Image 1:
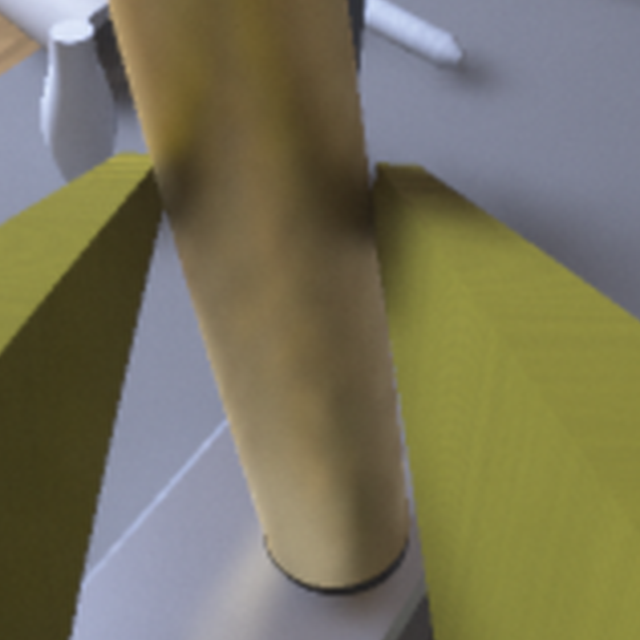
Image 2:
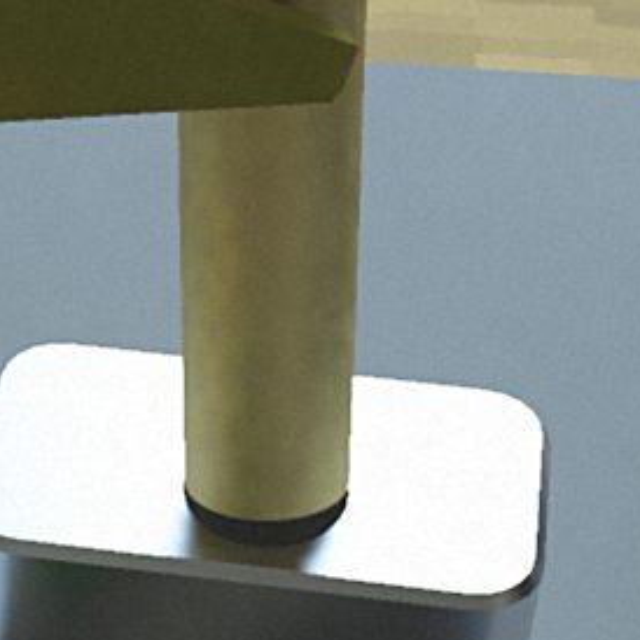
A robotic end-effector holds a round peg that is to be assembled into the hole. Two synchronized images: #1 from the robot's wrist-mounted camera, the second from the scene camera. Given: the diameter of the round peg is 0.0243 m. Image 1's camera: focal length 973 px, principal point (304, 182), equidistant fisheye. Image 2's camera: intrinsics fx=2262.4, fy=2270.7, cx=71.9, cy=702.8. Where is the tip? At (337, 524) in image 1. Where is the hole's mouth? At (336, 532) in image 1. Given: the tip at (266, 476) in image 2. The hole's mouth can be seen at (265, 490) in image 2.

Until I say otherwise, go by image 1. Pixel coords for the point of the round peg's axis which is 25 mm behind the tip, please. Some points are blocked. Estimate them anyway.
(318, 433)
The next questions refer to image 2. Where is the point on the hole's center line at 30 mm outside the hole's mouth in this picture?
(279, 324)
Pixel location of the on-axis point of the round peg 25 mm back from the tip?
(268, 320)
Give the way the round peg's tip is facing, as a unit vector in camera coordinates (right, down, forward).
[0.04, 0.81, 0.58]
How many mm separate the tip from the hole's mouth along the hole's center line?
2.5 mm
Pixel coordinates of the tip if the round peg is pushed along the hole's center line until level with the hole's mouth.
(265, 490)
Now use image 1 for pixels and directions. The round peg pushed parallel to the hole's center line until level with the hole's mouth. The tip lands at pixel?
(336, 532)
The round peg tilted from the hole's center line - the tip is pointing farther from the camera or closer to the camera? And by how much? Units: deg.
0.1° closer
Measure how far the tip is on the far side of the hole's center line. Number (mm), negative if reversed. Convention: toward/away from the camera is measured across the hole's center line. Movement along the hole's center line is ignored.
0.0
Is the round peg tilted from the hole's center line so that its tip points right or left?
right
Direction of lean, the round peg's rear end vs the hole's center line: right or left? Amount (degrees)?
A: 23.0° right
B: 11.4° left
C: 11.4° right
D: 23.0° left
B
